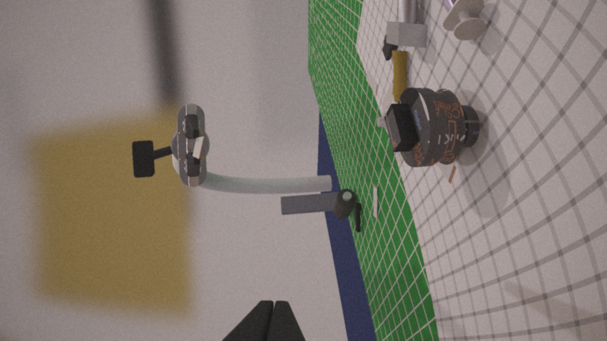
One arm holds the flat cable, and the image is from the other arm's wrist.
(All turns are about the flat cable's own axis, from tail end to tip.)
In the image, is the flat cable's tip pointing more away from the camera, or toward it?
Toward
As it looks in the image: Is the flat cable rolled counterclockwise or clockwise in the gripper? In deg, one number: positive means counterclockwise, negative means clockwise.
-15
